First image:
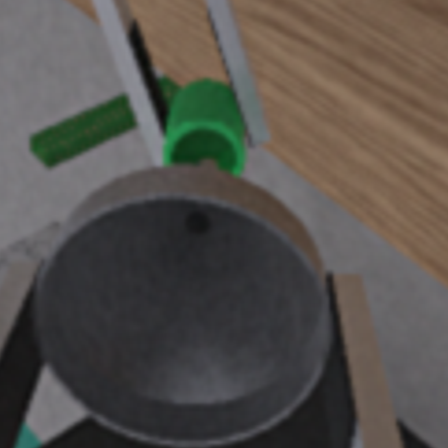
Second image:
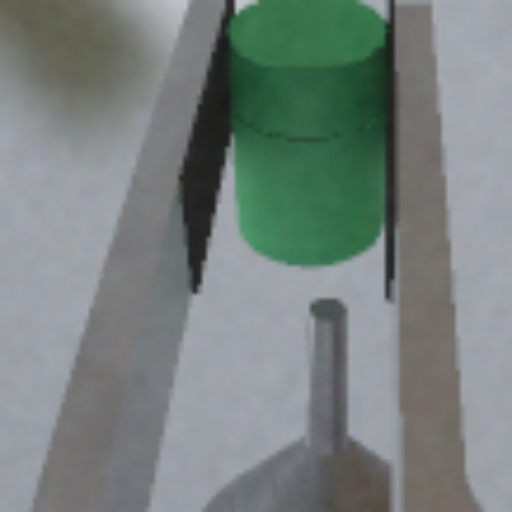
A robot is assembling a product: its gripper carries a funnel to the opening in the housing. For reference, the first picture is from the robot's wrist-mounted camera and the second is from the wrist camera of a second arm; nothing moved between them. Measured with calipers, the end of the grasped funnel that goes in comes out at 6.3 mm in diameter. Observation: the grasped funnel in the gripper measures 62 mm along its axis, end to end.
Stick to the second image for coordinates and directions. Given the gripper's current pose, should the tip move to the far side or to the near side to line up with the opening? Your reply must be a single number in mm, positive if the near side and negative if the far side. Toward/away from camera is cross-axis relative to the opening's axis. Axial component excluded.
-3.0
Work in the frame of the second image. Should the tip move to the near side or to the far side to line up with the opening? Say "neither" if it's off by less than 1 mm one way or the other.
Far side
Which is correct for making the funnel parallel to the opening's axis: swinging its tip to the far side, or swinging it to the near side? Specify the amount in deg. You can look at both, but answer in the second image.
3.6° to the near side
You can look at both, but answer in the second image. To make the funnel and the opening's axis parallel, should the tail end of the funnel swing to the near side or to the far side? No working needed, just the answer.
Far side
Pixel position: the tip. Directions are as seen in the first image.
(207, 169)
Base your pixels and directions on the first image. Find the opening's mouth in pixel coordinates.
(203, 158)
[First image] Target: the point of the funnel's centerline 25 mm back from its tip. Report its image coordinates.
(198, 220)
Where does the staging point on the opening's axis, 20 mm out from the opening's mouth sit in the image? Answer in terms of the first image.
(200, 199)
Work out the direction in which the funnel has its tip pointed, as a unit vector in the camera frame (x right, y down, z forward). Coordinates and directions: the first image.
[0.03, -0.38, 0.93]
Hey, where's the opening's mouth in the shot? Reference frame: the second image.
(311, 221)
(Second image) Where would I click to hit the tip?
(327, 309)
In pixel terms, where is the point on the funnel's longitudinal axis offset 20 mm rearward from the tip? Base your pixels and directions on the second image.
(326, 413)
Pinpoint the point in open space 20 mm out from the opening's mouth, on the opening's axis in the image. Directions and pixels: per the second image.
(313, 331)
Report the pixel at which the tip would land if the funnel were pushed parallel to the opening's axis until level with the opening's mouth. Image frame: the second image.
(326, 235)
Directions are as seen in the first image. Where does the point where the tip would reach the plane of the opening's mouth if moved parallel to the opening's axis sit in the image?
(209, 145)
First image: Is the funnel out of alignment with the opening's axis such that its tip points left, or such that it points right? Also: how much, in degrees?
2.3° right
